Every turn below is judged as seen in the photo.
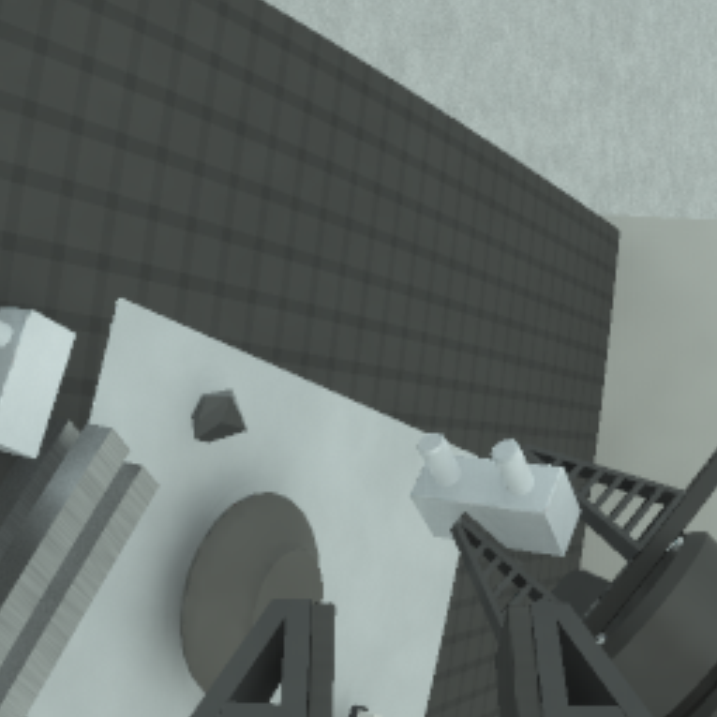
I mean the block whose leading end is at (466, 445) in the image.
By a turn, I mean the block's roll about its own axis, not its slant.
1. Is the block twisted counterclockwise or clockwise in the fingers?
Counterclockwise

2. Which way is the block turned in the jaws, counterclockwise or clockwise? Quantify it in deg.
19.7 degrees counterclockwise
